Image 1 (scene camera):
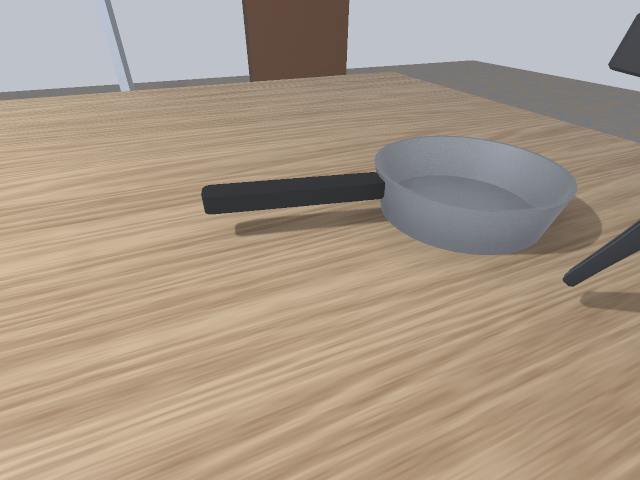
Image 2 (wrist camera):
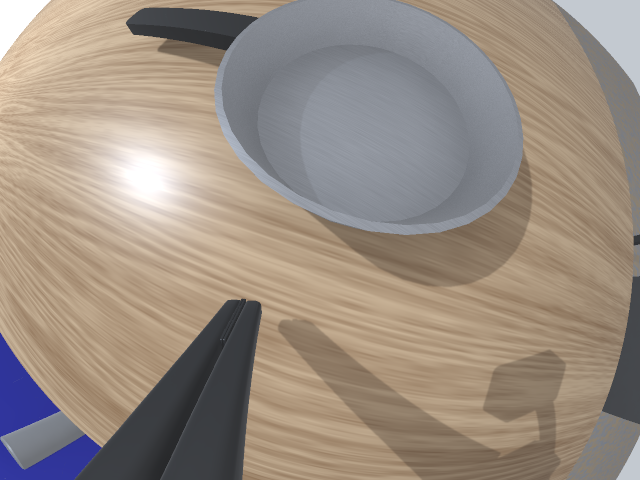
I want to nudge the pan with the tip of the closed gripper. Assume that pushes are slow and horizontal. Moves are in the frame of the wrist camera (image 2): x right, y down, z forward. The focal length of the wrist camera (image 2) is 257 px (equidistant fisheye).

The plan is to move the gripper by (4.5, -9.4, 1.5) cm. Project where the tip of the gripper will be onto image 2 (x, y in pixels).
(346, 107)

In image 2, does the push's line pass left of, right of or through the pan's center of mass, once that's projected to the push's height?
Through it

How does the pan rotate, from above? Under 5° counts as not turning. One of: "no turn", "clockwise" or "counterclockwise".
no turn

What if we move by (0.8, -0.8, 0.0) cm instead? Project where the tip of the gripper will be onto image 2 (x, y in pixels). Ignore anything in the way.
(261, 287)
